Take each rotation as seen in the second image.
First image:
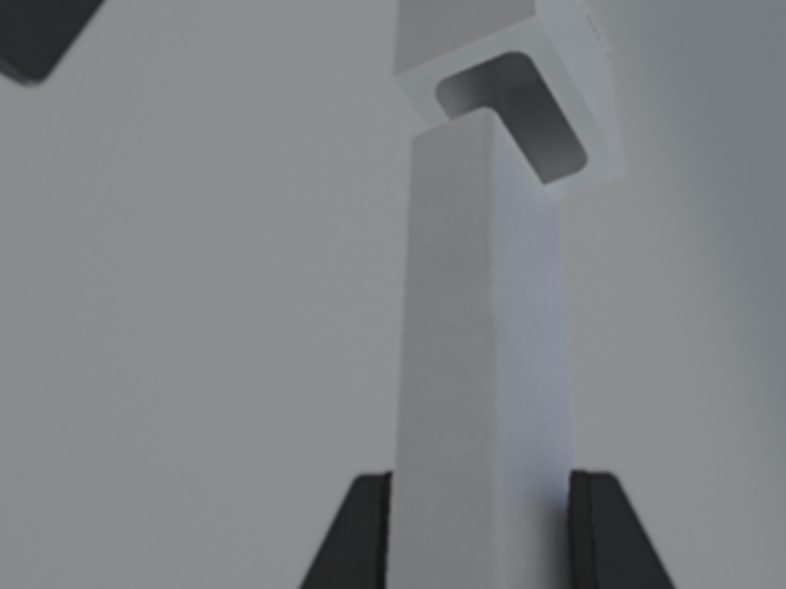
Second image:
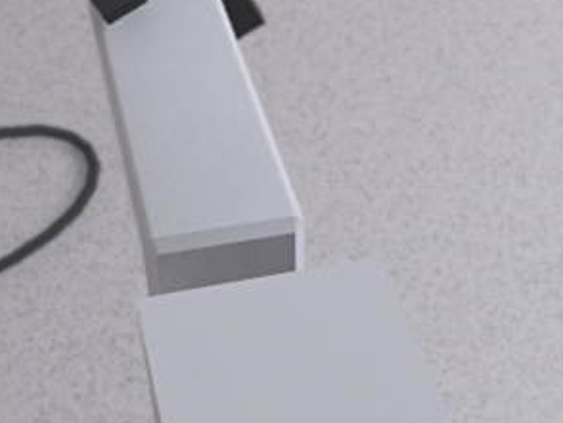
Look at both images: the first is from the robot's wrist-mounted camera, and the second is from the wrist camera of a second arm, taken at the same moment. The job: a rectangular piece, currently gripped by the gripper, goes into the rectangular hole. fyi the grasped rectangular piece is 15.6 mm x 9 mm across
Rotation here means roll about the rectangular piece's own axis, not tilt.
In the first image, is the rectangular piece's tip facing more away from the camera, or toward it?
Away
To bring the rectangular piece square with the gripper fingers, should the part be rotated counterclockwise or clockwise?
Counterclockwise
